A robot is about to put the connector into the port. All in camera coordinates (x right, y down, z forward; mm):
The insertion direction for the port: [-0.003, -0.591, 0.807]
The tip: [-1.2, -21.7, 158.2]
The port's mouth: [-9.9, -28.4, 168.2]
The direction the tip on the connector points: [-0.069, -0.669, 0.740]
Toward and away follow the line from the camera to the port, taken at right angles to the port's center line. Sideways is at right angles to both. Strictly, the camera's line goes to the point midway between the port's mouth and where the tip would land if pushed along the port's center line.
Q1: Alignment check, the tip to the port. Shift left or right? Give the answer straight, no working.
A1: Left

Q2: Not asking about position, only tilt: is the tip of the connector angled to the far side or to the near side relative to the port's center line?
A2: Near side

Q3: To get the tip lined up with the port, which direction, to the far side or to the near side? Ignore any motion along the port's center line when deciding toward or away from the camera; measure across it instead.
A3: Far side

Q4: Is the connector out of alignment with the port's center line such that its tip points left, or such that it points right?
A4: Left
